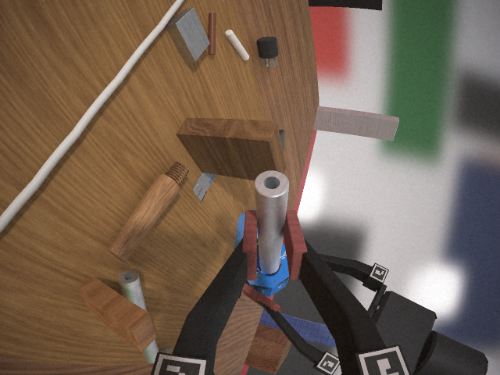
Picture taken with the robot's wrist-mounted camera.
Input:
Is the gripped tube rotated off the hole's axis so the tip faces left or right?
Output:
right
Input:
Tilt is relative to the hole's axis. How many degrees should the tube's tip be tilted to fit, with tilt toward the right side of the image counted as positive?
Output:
-2.1°
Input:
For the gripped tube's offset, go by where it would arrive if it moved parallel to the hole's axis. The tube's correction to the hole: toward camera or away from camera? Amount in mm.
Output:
Away from camera, 4.7 mm.
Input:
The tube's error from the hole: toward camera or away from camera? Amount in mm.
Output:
Toward camera, 4.7 mm.
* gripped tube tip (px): (269, 264)
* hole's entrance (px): (268, 266)
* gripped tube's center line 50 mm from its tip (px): (270, 239)
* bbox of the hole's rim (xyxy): [259, 257, 278, 275]
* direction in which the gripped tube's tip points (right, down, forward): [0.06, 0.62, 0.78]
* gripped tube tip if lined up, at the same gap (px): (269, 259)
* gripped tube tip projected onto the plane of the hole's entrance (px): (268, 270)
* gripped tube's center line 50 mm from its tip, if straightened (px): (273, 239)
